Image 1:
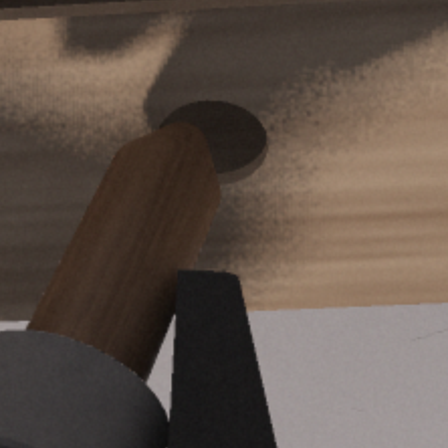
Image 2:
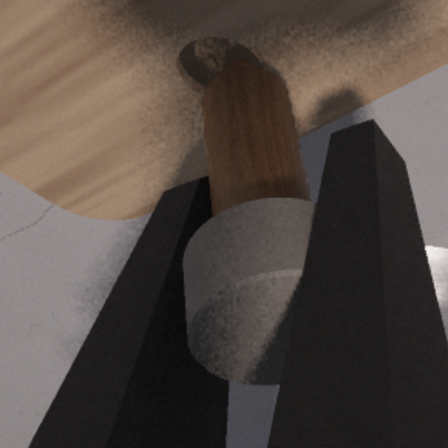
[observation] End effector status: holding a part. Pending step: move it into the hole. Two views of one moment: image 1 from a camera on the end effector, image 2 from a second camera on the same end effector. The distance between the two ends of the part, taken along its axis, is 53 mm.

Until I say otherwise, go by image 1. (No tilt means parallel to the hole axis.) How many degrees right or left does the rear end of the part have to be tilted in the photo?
14.8° right.
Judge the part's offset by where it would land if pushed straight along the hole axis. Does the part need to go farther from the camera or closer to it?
Farther from the camera, by 1 mm.
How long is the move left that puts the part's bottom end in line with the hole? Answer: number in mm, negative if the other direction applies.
-3
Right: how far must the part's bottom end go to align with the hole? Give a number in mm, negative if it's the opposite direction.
3
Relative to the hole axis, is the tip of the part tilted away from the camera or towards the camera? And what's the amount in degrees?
0.4° away
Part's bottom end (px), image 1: (185, 139)
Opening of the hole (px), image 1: (212, 144)
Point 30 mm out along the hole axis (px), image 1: (205, 336)
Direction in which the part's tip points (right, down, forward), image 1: [0.25, -0.75, 0.61]
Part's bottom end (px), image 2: (241, 72)
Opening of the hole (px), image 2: (220, 70)
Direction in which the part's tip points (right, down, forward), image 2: [-0.23, -0.70, 0.68]
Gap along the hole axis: 1 mm
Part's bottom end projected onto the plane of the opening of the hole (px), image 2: (242, 69)
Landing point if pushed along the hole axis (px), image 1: (185, 135)
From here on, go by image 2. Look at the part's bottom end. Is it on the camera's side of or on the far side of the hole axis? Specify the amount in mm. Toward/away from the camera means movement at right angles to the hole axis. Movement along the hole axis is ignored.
1 mm to the camera's side
